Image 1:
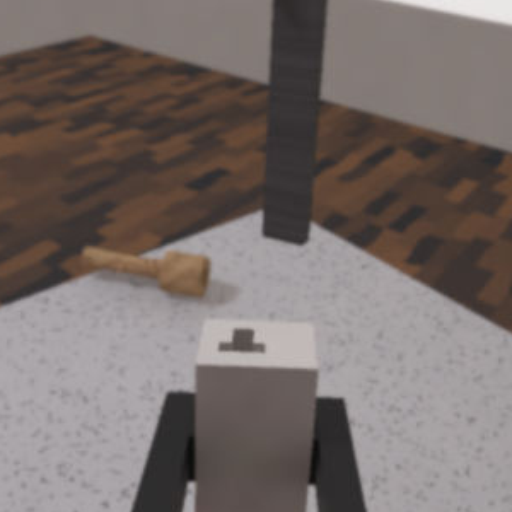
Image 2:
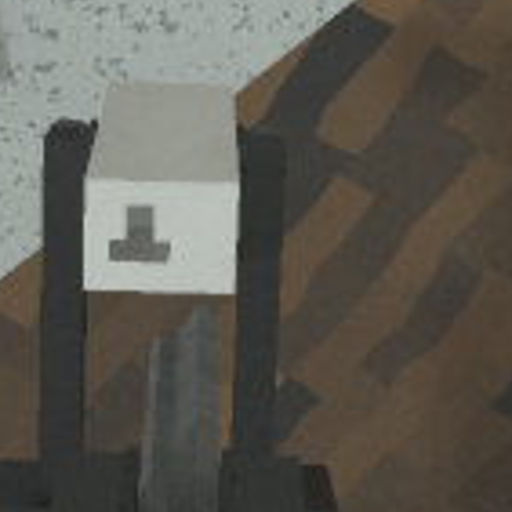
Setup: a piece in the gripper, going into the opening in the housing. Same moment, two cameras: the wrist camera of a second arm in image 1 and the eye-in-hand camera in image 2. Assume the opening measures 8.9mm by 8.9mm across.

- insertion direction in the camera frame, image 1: [-0.06, 0.91, 0.40]
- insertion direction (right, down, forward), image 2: [-0.06, -0.30, 0.95]
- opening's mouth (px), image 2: (139, 233)
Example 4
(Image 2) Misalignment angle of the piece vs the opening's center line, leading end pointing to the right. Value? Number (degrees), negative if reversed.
0.0
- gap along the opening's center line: 23.9 mm
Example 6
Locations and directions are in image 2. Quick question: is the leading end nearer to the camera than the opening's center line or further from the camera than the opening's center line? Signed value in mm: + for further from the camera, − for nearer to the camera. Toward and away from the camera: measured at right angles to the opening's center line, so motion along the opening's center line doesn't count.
+4.2
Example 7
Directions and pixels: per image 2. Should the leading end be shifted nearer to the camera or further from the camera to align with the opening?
nearer
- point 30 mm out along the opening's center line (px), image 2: (129, 317)
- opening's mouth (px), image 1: (242, 340)
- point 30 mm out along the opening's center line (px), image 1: (248, 191)
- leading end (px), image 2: (192, 331)
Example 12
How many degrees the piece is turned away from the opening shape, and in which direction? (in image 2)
28.7° clockwise
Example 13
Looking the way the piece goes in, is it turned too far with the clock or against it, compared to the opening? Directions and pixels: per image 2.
With it
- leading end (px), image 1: (292, 235)
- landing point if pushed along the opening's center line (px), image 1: (284, 354)
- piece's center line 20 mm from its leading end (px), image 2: (190, 401)
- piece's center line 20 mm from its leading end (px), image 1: (299, 120)
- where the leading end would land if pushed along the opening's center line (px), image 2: (193, 264)
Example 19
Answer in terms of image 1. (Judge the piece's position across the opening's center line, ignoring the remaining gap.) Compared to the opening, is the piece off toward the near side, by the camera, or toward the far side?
Toward the near side, 4.5 mm.
